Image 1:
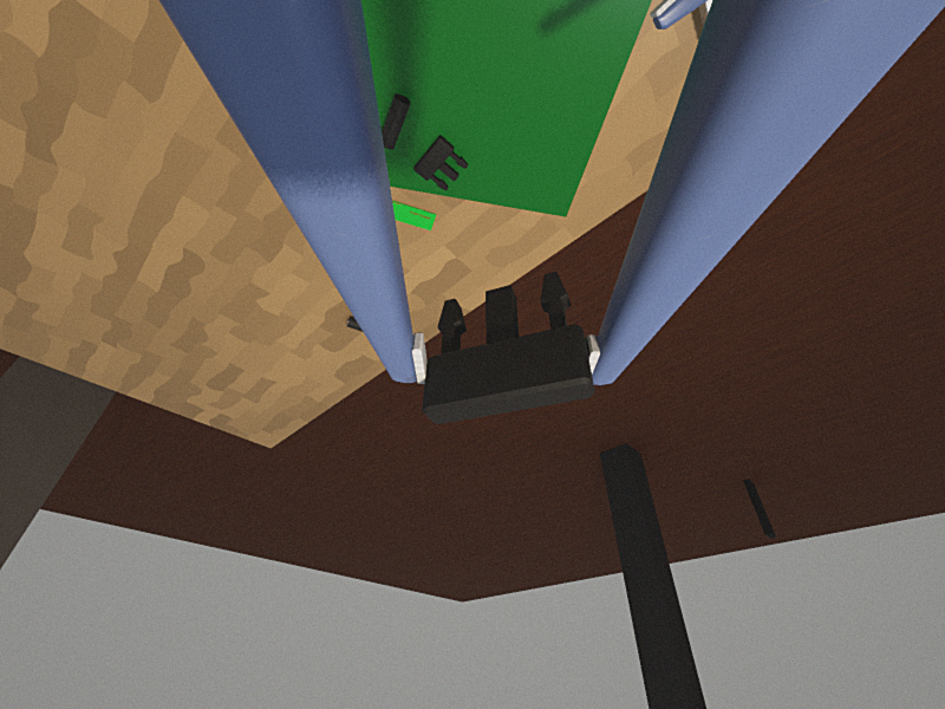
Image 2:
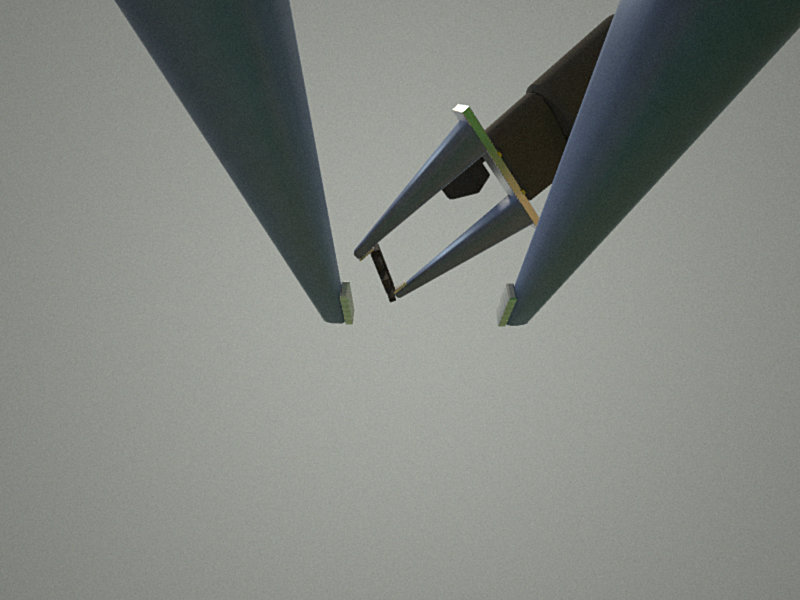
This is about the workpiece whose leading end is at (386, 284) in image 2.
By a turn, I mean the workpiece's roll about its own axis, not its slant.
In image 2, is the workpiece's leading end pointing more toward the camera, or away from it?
Toward
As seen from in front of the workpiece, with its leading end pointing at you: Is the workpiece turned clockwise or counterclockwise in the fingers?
Clockwise
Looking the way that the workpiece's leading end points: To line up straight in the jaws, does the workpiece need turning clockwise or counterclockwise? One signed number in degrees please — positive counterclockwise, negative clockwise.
-21
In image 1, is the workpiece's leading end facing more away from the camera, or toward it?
Away
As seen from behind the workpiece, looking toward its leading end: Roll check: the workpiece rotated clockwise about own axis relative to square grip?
No
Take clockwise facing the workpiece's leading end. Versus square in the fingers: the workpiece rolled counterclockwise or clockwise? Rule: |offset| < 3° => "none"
Clockwise
